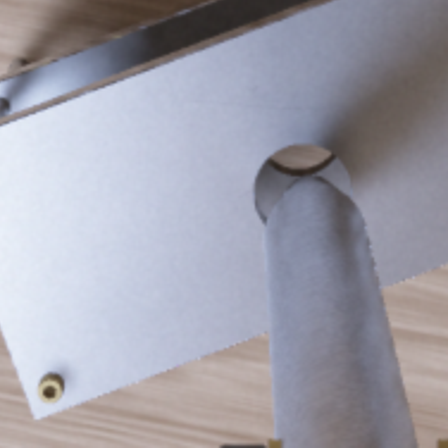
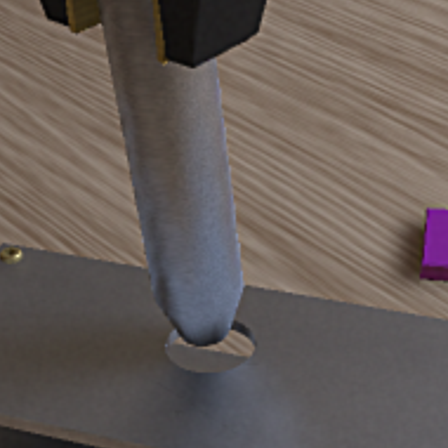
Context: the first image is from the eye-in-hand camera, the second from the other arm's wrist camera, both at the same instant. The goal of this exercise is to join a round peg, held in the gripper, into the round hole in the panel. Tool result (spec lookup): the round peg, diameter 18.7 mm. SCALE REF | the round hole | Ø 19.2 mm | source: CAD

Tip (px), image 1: (310, 203)
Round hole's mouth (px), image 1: (302, 193)
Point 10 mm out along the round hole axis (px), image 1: (304, 227)
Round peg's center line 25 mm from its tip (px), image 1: (323, 289)
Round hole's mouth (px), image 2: (210, 344)
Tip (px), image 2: (205, 330)
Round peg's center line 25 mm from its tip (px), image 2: (189, 232)
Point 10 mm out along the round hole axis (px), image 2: (208, 306)
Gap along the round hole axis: 3.0 mm
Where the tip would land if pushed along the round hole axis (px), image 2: (205, 341)
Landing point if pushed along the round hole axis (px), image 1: (309, 193)
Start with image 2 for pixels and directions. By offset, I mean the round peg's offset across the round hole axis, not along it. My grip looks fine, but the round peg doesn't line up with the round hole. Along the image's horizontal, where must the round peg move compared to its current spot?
To the right of it.
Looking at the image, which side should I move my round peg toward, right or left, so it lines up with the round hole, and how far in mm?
Right, 1.0 mm
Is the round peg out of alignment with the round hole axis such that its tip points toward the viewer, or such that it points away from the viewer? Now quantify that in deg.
Away, 1°
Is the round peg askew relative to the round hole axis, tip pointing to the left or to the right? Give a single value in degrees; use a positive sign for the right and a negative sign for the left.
4
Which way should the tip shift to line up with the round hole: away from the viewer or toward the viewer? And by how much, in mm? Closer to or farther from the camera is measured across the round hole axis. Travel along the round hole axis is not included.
Toward, 0.9 mm
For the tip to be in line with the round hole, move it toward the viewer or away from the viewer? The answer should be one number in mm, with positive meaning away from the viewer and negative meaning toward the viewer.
-0.9
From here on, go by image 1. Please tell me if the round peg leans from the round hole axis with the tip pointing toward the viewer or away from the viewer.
Away
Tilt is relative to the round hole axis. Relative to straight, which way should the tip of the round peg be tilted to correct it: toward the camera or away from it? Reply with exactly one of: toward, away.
toward
